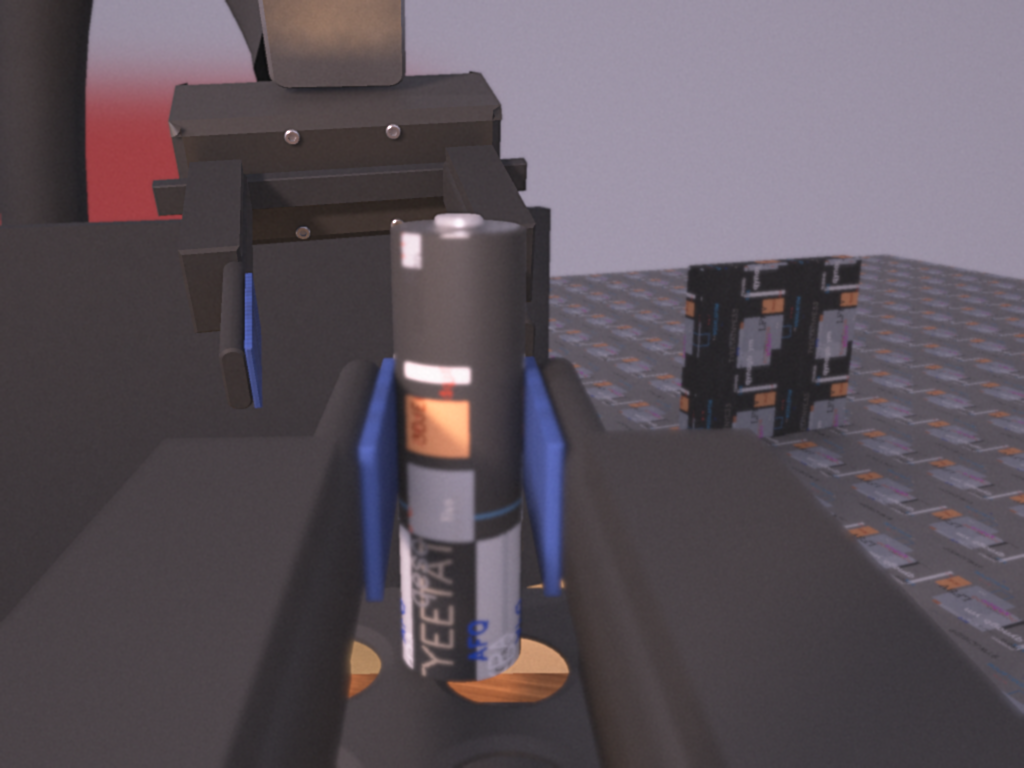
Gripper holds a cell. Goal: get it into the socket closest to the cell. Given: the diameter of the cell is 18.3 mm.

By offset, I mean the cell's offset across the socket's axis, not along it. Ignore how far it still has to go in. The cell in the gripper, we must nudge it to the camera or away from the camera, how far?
To the camera, 3.1 mm.

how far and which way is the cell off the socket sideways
6.7 mm left

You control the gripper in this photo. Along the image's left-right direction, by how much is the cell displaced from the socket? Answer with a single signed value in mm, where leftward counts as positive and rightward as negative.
+6.7 mm

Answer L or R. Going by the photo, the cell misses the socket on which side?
L
